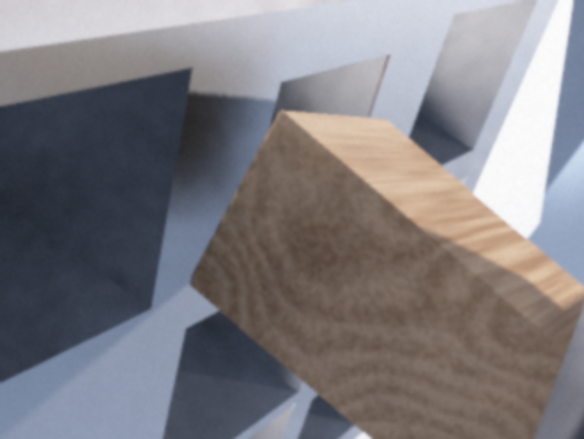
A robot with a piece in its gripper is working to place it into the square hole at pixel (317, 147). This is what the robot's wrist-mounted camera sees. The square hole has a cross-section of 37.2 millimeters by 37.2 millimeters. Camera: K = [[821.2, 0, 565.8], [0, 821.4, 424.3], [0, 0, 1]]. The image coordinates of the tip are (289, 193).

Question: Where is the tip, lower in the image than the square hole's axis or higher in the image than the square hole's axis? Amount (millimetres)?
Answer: 11.0 mm lower
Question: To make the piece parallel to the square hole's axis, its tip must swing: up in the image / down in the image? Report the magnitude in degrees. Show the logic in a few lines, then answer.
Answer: Tip at (289, 193)
50 mm back along its center line: (489, 363)
If it were straight, that would be at (503, 343)
The difference has a component of 24.5 px down in the image
At about 5.27 px/mm, that's 24.5 / 5.27 = 4.6 mm
Its tail end leans asin(4.6 / 50) = 5° that way, so its tip points up in the image
Answer: 5° down
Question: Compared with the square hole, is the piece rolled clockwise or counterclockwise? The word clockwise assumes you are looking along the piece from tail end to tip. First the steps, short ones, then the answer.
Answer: Across its tip, its midline runs from (249, 262) to (332, 117)
Matched to the square hole, that would run from (263, 258) to (318, 118)
So it's rolled about 15° clockwise
Answer: Clockwise
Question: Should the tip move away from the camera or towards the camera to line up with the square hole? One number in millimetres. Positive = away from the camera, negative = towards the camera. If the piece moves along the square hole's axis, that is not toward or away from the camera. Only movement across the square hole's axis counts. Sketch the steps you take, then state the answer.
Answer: Tip at (289, 193), square hole at (317, 147)
Gap along the axis ≈ 12.4 mm
Pushed straight in, it lands at (236, 156)
Its miss has a component of 62.3 px towards the camera
Scale that way ≈ 2.45 px/mm
Offset = 62.3 / 2.45 = 25.4 mm
Answer: +25.4
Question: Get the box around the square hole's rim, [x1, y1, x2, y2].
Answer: [243, 56, 389, 240]
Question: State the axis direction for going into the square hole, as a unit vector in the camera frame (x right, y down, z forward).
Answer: [-0.82, -0.57, 0.03]
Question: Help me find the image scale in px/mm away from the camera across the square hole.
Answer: 2.1
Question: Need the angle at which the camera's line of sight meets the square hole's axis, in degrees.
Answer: 65
